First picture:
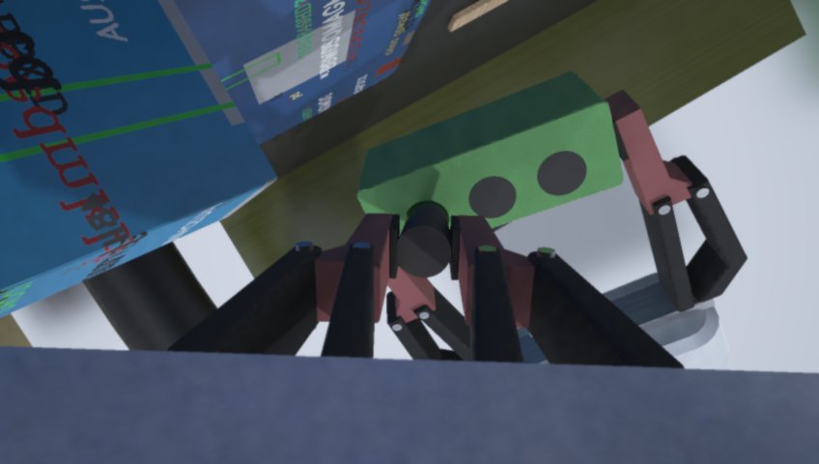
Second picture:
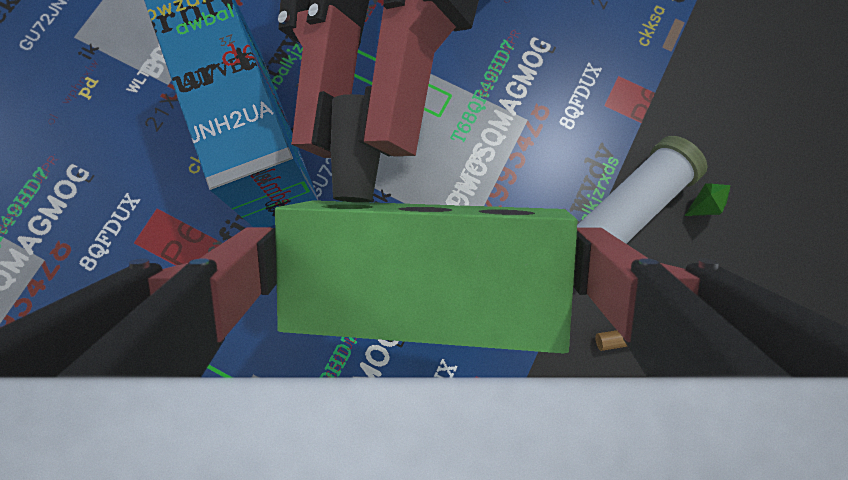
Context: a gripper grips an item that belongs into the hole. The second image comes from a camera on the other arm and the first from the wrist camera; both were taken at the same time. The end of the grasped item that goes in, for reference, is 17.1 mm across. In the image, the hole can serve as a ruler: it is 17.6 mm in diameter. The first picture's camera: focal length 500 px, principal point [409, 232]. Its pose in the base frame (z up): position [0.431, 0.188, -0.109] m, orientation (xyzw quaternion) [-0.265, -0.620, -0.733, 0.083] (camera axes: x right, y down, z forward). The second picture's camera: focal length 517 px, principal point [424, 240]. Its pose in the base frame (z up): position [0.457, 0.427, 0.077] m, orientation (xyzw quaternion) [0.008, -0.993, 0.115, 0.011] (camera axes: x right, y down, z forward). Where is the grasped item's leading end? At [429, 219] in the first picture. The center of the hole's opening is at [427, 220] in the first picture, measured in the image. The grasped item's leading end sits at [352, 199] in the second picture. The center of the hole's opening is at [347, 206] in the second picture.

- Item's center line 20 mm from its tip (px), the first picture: [425, 237]
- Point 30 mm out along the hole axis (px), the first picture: [428, 264]
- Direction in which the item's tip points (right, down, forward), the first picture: [0.09, -0.34, 0.94]
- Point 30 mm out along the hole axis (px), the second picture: [347, 116]
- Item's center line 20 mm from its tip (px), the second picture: [356, 142]
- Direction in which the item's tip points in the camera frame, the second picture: [-0.05, 1.00, -0.07]
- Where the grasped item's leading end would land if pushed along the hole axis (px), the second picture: [352, 206]
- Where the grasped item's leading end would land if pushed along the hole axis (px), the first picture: [428, 216]
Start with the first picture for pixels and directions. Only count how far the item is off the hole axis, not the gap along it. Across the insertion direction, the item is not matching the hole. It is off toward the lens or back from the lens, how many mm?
Toward the lens, 1.7 mm.
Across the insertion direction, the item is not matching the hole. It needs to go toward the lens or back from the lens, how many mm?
Back from the lens, 1.7 mm.
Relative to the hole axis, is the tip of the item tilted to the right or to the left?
Right
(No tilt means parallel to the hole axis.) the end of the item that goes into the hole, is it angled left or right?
right
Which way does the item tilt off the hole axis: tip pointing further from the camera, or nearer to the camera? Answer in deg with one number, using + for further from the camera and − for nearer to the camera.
+12
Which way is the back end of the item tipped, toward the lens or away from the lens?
Toward the lens
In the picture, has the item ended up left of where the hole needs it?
No
